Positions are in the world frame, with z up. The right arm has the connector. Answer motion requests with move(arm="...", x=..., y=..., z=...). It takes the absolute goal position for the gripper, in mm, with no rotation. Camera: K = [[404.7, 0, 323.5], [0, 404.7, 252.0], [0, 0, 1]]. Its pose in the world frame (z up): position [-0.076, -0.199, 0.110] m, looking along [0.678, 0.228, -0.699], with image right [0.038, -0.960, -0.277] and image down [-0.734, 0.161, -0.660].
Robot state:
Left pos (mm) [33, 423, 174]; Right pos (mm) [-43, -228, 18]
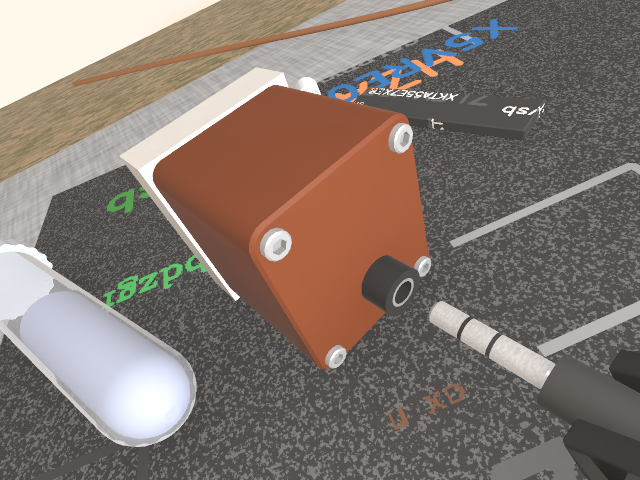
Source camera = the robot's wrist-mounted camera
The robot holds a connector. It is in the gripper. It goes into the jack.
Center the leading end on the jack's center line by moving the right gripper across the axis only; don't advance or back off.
move(arm="right", x=-43, y=-228, z=18)
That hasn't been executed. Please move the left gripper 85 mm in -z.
move(arm="left", x=33, y=423, z=89)
